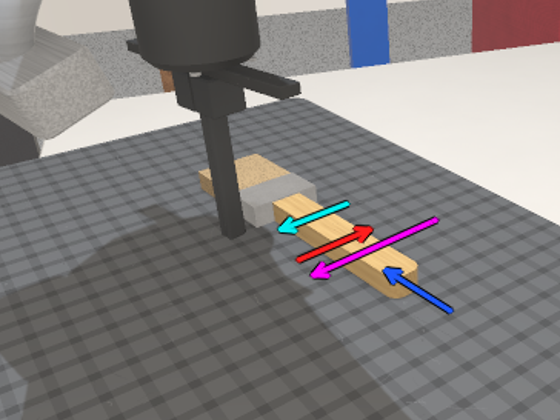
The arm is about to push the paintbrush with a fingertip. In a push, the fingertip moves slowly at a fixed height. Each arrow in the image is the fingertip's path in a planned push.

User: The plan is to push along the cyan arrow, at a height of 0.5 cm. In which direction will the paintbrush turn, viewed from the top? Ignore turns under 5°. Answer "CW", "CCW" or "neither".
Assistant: CW
